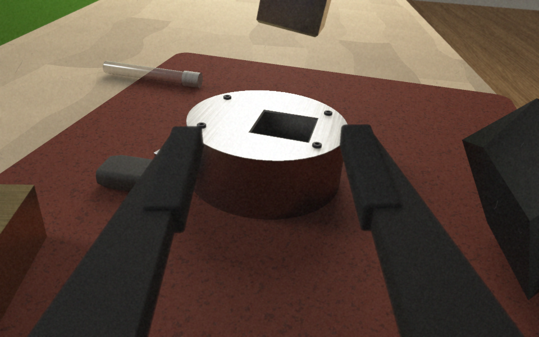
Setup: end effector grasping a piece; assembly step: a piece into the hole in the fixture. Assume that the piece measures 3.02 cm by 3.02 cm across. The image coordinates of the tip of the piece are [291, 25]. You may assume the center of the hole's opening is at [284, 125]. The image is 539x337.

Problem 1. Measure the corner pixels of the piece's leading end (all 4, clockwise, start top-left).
[258, 22], [270, 15], [321, 28], [315, 37]
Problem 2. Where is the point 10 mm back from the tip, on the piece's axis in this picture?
[296, 5]
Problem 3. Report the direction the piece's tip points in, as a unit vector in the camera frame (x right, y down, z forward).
[-0.21, 0.86, 0.46]
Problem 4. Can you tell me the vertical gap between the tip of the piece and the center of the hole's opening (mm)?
57.5 mm
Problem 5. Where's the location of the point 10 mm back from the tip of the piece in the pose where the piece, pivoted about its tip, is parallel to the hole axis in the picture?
[293, 5]
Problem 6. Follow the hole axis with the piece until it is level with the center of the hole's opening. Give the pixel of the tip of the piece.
[282, 129]
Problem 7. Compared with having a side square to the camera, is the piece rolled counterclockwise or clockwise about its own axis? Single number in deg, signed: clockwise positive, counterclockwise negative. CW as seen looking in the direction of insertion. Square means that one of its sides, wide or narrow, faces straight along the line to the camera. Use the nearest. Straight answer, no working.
+7.4
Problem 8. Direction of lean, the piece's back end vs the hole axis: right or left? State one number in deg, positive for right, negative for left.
+8.2
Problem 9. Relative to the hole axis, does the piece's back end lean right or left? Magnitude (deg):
Right, 8.2°
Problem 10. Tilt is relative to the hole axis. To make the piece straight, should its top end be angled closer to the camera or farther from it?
It should be angled closer to the camera.
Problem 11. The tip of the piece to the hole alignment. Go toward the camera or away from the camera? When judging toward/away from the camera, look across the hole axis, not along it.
Away
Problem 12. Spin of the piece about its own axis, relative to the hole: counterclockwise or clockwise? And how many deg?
Counterclockwise, 1.4°
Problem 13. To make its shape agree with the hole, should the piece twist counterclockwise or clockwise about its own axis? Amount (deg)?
Clockwise, 1.4°
